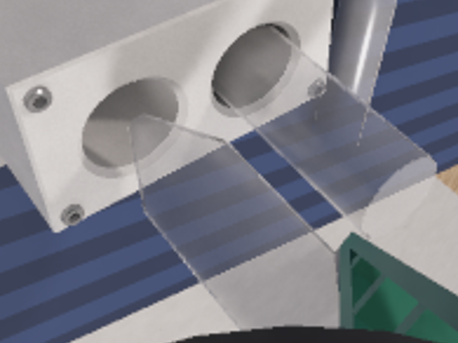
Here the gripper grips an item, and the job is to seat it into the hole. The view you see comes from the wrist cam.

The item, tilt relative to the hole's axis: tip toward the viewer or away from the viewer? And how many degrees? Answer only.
Toward, 1 degree

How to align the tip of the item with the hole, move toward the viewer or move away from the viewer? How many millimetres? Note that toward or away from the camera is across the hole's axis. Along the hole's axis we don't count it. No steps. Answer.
Away, 8 mm

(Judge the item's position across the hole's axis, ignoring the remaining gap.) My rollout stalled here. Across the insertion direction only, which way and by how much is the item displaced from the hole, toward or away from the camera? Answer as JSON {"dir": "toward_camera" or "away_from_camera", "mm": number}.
{"dir": "toward_camera", "mm": 8}
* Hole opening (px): (135, 129)
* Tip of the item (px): (139, 124)
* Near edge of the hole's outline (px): (110, 100)
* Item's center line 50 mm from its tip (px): (258, 257)
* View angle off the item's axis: 50 degrees
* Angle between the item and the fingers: 54 degrees
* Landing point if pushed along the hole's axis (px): (127, 110)
